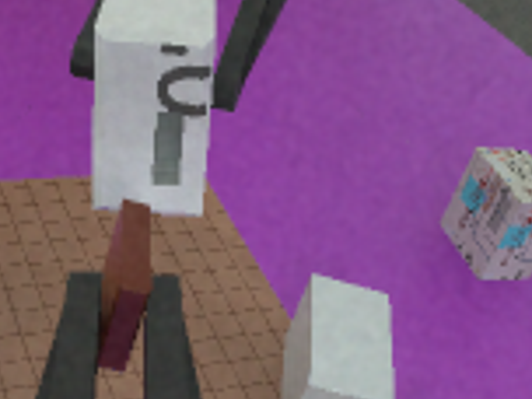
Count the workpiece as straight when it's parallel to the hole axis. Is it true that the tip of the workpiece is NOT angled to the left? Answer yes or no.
no
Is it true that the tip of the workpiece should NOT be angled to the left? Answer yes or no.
yes
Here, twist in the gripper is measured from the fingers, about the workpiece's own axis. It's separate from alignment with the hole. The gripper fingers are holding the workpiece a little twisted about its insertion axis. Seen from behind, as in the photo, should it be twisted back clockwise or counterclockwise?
Counterclockwise
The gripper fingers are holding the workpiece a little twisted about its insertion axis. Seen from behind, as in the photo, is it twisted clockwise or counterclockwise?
Clockwise
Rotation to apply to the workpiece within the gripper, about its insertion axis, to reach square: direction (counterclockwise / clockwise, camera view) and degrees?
counterclockwise, 12.4°
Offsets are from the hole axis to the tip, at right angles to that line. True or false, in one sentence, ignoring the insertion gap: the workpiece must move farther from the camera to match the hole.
False, it must not move farther from the camera.
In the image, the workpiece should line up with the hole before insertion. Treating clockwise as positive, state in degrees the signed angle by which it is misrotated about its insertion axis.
+12.6°
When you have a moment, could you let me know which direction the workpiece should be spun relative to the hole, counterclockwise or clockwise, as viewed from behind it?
Counterclockwise
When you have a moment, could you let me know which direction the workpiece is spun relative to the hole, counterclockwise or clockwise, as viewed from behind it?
Clockwise
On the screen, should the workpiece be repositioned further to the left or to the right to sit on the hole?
It should be repositioned further to the right.
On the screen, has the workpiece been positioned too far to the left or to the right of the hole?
It has been positioned too far to the left.
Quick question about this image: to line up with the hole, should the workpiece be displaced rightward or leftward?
It should be displaced rightward.
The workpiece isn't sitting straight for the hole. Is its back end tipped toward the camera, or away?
Toward
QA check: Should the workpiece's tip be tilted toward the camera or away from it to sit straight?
The tip should be tilted 2.8° toward the camera.
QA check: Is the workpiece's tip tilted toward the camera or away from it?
The tip is tilted 2.8° away from the camera.
